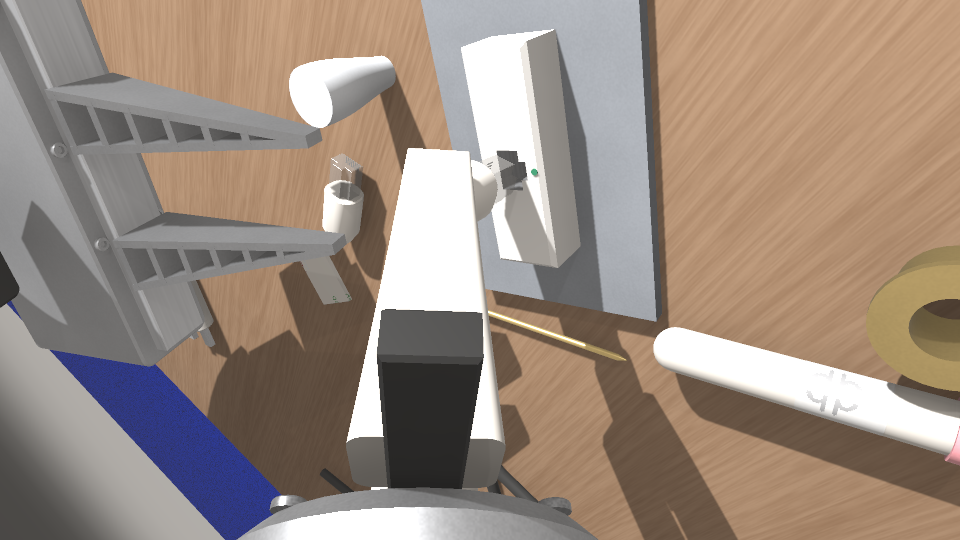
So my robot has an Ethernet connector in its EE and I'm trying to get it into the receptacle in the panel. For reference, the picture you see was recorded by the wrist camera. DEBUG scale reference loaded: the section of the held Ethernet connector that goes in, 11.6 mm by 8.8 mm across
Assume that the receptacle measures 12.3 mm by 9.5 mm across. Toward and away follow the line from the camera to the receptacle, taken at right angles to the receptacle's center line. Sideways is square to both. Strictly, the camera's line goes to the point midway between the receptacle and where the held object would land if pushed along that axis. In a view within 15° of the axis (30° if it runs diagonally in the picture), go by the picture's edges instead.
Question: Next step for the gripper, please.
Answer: Swing the Ethernet connector's back end 4.1° down in the image and 9.9° away from the camera, pivoting on its leading end. Roll it 24.8° counterclockwise, as seen from its back end. Shift the Ethernet connector 2 mm towards the camera. Then slide it straight in.

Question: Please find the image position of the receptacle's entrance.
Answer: (509, 170)

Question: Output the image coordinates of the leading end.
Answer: (499, 177)

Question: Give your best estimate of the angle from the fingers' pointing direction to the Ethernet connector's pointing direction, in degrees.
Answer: 39.0°

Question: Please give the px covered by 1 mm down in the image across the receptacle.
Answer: 3.4

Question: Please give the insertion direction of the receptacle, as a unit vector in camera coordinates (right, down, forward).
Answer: [0.56, -0.47, 0.68]

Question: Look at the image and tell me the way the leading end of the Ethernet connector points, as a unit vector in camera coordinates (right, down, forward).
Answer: [0.49, -0.35, 0.80]

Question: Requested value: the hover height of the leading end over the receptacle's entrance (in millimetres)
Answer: 4 mm

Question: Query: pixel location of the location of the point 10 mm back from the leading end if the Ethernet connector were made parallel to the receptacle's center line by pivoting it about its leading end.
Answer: (480, 190)

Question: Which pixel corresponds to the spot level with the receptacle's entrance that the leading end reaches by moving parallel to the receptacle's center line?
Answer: (506, 172)

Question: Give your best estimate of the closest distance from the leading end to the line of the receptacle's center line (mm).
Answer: 2 mm
